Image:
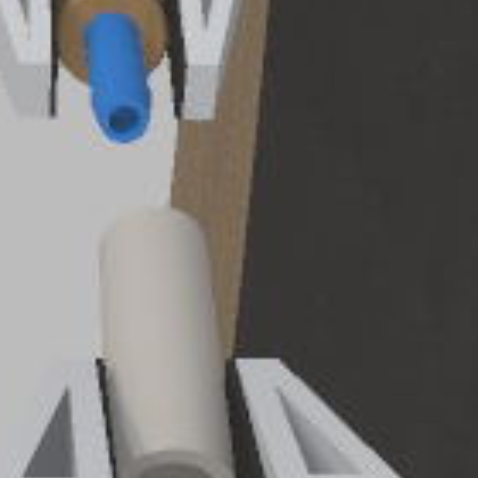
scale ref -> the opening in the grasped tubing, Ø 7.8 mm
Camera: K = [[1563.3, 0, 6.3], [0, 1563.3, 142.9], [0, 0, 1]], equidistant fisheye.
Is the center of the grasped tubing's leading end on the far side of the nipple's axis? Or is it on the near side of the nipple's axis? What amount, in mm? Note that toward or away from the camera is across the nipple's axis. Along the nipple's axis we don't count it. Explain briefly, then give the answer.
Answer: Leading end at (152, 248), nipple at (124, 120)
Gap along the axis ≈ 25.0 mm
Pushed straight on, it lands at (135, 142)
Its miss has a component of 23.8 px to the far side
Scale that way ≈ 7.88 px/mm
Offset = 23.8 / 7.88 = 3.0 mm
So: 3.0 mm to the far side

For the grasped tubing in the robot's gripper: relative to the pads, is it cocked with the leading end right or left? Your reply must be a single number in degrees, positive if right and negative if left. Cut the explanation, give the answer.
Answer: 1

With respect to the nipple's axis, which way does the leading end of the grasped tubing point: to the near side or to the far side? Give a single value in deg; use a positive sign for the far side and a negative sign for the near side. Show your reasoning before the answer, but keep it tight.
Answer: Leading end at (152, 248)
30 mm back along its center line: (169, 454)
If it were straight, that would be at (178, 420)
The difference has a component of 34.2 px to the far side
At about 9.38 px/mm, that's 34.2 / 9.38 = 3.6 mm
Its tail end leans asin(3.6 / 30) = 7° that way, so its leading end points to the near side
So: -7
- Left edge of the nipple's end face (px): (99, 124)
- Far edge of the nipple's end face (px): (127, 142)
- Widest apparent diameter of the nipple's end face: 50 px
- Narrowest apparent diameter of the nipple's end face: 45 px
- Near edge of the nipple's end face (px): (120, 98)
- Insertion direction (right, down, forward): [0.01, -0.43, 0.90]
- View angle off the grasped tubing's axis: 37°
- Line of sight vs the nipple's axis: 25°
